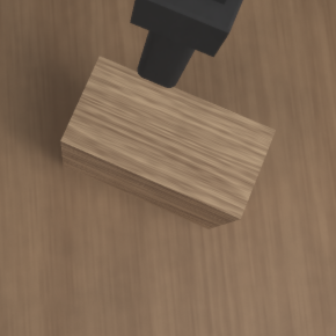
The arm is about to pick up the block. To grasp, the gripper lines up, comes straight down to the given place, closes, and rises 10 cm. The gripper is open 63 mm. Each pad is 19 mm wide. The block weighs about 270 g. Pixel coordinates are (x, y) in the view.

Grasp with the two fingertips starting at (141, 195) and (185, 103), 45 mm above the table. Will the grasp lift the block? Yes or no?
Yes
